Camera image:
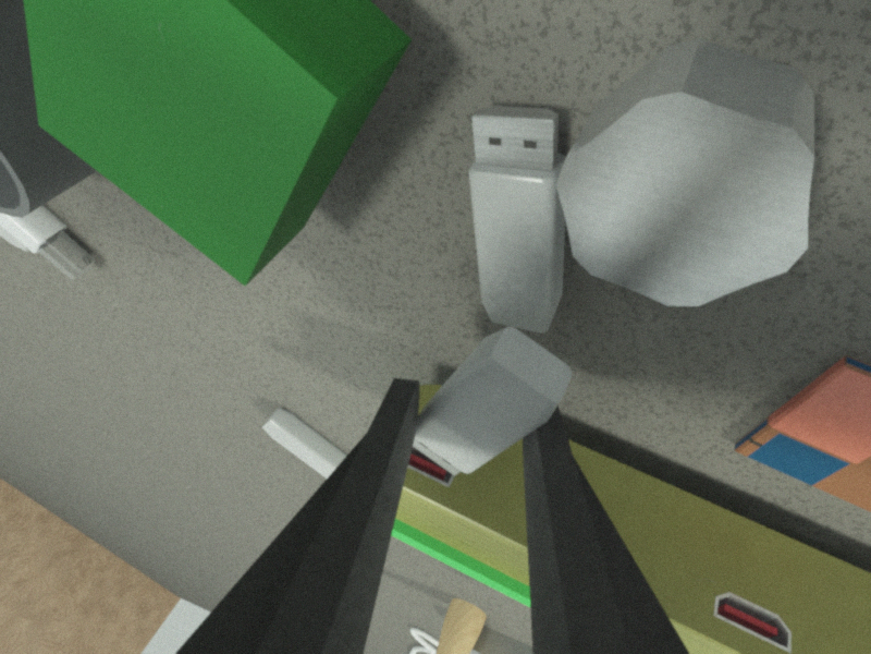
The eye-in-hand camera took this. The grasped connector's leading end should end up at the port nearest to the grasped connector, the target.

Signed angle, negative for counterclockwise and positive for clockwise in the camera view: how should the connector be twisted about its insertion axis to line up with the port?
-3°
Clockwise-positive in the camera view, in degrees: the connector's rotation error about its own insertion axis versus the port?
3°
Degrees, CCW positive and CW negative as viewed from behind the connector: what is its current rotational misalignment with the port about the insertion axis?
-3°
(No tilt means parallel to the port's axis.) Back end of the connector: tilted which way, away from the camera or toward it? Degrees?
Toward the camera, 6°
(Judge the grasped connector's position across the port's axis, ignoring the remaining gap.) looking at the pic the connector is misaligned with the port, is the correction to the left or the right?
to the left
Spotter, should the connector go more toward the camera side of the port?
No
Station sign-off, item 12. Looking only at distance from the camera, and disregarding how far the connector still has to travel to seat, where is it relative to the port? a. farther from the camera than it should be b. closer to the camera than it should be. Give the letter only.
b
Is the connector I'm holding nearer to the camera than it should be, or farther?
It's nearer than it should be.
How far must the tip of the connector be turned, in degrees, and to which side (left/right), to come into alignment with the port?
16 degrees, right
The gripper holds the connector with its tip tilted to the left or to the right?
The tip is tilted to the left.
